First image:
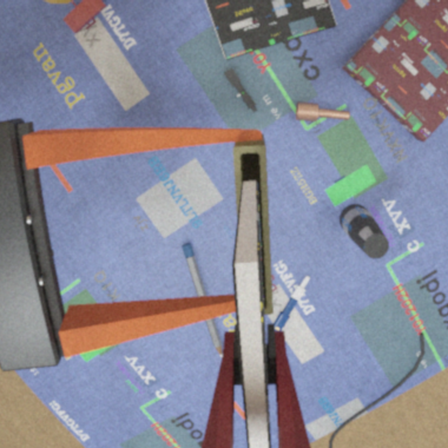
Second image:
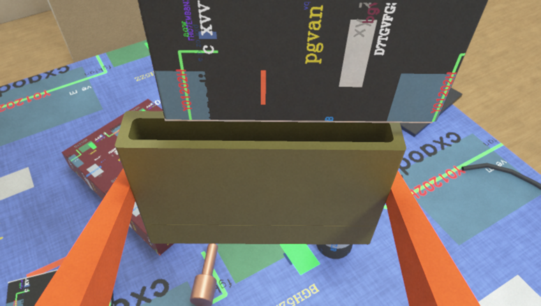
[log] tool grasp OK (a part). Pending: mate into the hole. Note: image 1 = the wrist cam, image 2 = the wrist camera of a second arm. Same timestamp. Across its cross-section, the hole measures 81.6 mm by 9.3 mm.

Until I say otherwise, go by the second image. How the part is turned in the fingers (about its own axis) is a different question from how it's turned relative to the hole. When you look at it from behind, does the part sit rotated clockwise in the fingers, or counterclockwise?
counterclockwise
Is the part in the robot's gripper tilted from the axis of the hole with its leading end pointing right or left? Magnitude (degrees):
0°
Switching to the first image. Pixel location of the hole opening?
(254, 234)
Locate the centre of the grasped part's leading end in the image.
(254, 262)
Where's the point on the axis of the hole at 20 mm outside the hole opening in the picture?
(254, 247)
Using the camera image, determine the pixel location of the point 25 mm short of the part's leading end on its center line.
(254, 281)
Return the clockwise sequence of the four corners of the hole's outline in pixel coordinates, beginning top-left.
(239, 153), (259, 152), (267, 309), (249, 310)
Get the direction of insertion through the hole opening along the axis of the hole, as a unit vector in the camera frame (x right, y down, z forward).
[-0.04, -0.39, 0.92]
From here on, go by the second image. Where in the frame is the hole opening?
(261, 130)
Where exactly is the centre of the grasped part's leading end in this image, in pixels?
(300, 115)
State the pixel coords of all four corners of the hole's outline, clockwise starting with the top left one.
(133, 118), (389, 120), (394, 142), (127, 139)
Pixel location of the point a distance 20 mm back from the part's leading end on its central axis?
(305, 61)
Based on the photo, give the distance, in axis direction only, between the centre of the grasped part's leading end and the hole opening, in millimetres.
7.3
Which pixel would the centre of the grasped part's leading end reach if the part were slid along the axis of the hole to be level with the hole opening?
(298, 131)
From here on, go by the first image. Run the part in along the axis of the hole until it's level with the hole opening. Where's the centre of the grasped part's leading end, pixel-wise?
(254, 257)
